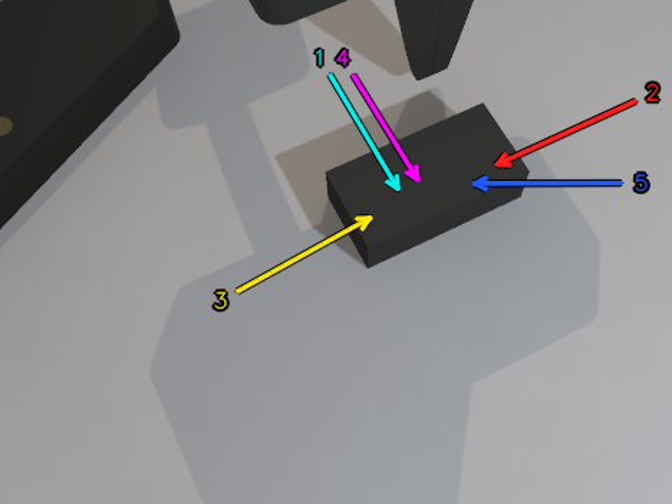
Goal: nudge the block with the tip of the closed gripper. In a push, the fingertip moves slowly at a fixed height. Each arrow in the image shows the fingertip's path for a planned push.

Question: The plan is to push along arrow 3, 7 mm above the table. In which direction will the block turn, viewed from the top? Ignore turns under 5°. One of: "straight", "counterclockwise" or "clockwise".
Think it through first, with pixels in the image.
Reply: The push goes from (237, 291) to (369, 218).
In the image, it goes mostly right.
The center of mass is at (426, 184).
The push's line passes through the center of mass.
Pushing right, through the center of mass, slides it with almost no turn.
Answer: straight
